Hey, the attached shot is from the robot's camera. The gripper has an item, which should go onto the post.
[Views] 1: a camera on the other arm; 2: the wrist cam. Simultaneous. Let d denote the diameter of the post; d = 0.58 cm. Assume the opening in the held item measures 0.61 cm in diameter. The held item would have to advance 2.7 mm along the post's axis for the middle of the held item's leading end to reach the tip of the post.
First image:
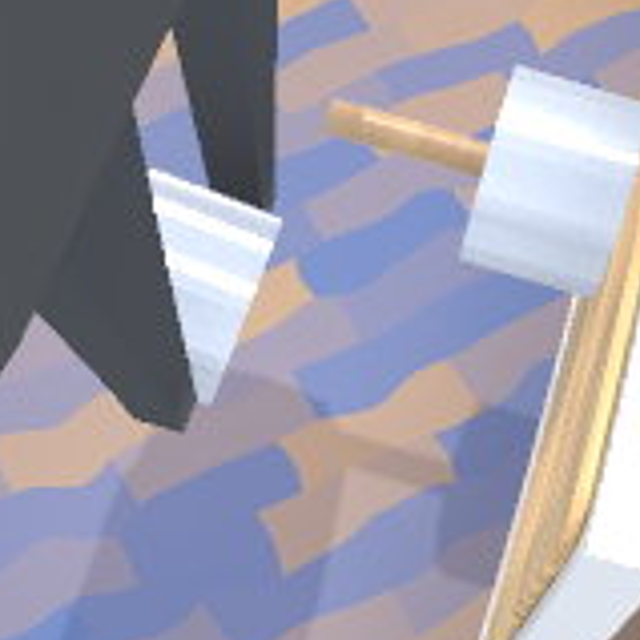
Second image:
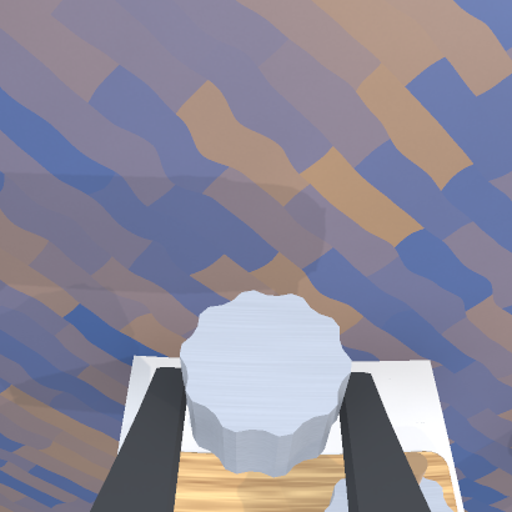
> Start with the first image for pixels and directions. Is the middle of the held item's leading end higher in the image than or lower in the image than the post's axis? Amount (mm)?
34 mm lower
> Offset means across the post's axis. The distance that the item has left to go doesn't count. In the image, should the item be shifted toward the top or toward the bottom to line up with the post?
Toward the top
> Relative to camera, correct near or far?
Far
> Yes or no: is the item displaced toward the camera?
Yes
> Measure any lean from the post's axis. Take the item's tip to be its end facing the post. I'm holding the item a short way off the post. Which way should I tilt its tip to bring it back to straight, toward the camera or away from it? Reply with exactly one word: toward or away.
toward
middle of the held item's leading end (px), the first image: (246, 313)
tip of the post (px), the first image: (329, 115)
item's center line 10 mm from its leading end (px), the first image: (186, 290)
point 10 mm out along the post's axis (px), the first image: (270, 98)
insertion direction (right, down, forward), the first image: [0.95, 0.29, -0.14]
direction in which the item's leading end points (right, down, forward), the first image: [0.93, 0.36, 0.01]
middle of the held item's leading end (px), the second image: (262, 408)
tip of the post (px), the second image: (414, 463)
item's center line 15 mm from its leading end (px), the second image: (264, 375)
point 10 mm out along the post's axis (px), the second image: (425, 437)
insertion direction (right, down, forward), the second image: [-0.04, 0.84, 0.53]
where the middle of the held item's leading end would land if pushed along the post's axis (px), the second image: (261, 415)
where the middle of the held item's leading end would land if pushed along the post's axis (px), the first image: (262, 318)
